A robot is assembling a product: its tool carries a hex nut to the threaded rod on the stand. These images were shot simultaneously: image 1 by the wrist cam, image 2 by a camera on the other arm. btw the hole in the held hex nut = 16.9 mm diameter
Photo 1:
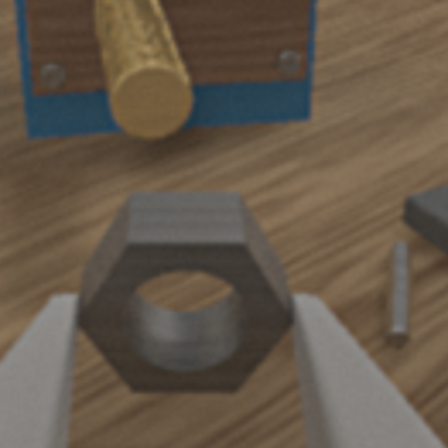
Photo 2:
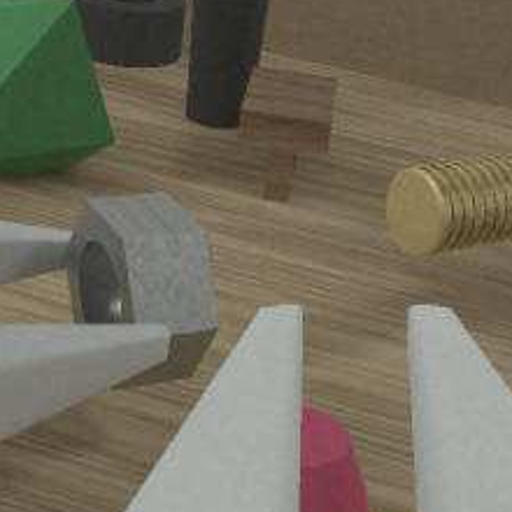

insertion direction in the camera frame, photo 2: [0.79, -0.18, 0.59]
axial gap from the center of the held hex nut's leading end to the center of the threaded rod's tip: 46.8 mm

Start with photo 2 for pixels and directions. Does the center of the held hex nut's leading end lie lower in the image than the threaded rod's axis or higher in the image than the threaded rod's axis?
lower

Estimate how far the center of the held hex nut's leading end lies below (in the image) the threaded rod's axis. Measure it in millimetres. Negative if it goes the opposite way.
5.2

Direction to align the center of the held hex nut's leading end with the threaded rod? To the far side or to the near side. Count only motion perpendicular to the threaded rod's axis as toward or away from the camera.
near side

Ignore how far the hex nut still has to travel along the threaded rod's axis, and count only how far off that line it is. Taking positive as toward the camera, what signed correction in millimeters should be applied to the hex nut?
+3.4 mm
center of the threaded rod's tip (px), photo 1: (152, 102)
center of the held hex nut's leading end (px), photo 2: (179, 284)
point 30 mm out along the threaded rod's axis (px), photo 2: (272, 235)
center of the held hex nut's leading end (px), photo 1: (184, 266)

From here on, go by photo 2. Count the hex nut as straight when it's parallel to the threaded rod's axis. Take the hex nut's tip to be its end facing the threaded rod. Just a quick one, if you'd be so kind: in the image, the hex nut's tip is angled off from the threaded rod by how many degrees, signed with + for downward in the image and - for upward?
+2.6°

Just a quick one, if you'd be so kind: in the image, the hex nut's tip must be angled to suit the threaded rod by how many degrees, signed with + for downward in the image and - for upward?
-2.6°
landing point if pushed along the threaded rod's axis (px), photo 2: (405, 244)
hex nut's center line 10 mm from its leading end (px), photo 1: (185, 307)
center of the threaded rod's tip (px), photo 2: (412, 212)
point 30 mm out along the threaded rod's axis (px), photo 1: (172, 175)
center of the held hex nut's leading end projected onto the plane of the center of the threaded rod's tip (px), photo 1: (150, 132)
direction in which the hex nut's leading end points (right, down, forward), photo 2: [0.86, -0.14, 0.49]

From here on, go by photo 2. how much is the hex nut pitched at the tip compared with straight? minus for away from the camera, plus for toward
+6.7°

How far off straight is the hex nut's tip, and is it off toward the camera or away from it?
6.7°, toward the camera

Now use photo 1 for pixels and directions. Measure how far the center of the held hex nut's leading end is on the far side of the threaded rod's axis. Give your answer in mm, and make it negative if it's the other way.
6.0

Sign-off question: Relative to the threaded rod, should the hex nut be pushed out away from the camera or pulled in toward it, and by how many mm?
In toward the camera, 6.0 mm
